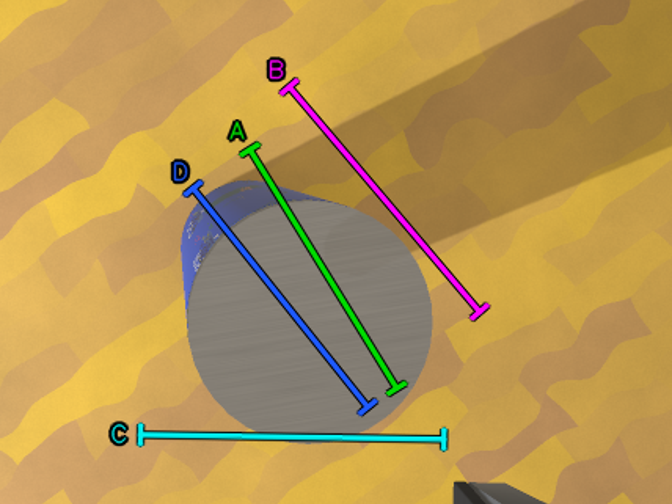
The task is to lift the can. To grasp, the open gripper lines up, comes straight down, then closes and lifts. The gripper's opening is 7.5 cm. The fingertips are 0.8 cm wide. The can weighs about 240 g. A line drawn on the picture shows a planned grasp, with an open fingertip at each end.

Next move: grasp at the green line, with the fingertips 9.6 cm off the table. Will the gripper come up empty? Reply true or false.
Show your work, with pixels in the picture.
Open fingertips: (249, 149) and (396, 388)
Way in: clear.
The fingers overlap it by 3.8 cm from their tips.
Width at the pads: 4.9 cm
Once gripped, the pads press on it about 20° from head-on.
Weight: about 240 g
Center of mass: (269, 274), 1.2 cm horizontally from the middle of where it's gripped
The pads can hold that.
Answer: false
